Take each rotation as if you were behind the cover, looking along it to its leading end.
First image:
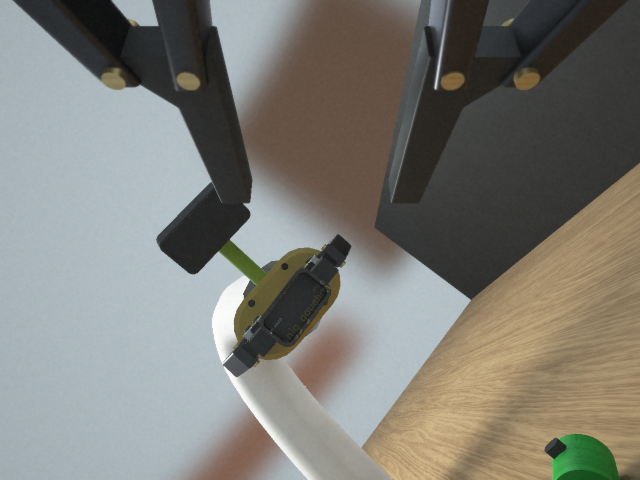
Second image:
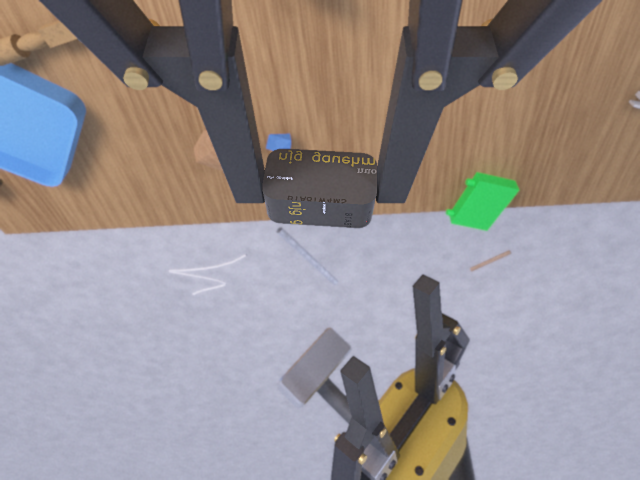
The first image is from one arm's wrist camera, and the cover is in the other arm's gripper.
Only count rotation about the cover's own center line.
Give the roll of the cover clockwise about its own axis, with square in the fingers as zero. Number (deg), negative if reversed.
4
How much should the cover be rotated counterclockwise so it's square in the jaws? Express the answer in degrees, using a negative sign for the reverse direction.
4
